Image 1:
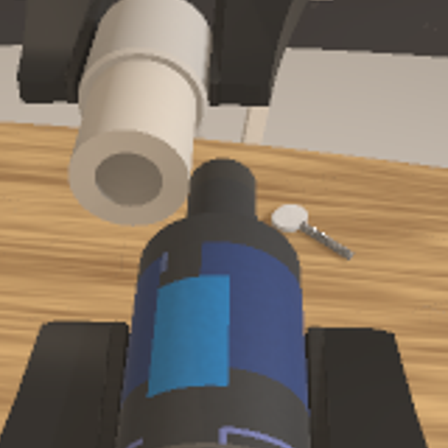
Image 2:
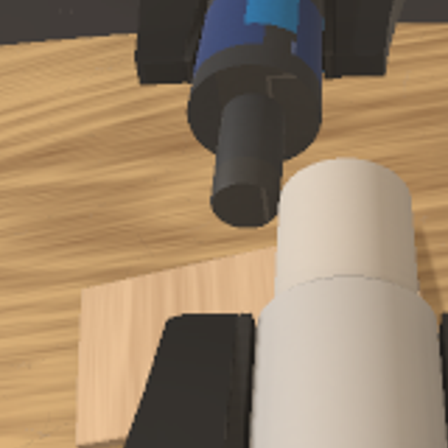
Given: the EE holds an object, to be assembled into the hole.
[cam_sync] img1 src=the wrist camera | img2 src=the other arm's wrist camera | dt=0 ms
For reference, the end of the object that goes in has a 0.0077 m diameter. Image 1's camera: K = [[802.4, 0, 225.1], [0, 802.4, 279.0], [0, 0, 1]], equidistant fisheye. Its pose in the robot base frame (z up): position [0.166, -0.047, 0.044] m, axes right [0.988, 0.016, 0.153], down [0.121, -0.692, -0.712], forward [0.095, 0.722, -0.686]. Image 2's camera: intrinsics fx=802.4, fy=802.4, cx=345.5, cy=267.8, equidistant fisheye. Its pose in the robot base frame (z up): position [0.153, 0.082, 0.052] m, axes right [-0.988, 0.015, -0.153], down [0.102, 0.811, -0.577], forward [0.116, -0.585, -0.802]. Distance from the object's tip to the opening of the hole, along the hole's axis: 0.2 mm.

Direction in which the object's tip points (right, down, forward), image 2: [0.01, 0.79, -0.61]
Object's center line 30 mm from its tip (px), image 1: (215, 398)
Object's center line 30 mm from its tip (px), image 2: (262, 41)
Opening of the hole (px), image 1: (128, 180)
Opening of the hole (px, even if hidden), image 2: (345, 205)
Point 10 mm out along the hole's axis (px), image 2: (344, 141)
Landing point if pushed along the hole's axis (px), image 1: (222, 182)
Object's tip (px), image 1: (222, 183)
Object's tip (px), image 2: (244, 206)
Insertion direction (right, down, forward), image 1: [0.02, -0.71, 0.70]
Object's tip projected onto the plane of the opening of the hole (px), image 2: (244, 207)

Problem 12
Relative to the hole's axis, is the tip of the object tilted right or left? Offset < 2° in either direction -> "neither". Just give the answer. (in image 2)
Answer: neither
